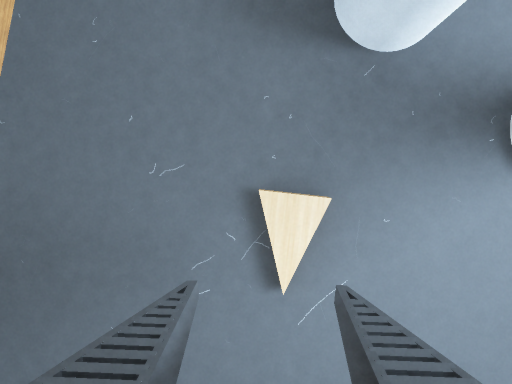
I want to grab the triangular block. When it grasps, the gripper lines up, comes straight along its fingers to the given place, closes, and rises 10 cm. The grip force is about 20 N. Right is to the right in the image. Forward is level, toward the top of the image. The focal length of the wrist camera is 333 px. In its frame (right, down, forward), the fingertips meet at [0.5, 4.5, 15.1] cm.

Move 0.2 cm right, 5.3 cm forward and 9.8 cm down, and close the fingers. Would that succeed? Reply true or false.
false

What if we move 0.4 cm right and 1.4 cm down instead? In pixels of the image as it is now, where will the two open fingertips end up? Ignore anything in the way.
[212, 279] and [337, 283]

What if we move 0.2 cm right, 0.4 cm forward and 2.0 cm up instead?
[193, 297] and [350, 303]

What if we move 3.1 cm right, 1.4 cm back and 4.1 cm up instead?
[266, 374] and [455, 382]

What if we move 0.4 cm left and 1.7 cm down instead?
[198, 277] and [321, 281]
